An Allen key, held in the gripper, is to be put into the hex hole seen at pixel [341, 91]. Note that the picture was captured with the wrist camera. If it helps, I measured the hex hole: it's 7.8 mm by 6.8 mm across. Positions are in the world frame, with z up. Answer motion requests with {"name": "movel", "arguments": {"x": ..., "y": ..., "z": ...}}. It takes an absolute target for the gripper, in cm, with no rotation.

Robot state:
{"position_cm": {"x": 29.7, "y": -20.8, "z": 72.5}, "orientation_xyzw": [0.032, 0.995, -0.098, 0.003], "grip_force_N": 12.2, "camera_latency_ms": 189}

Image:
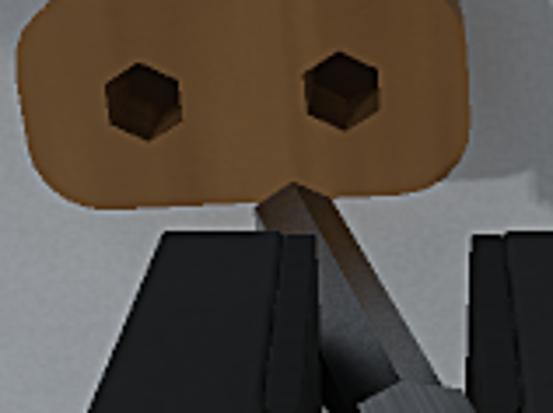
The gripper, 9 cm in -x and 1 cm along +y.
{"name": "movel", "arguments": {"x": 20.7, "y": -19.8, "z": 72.5}}
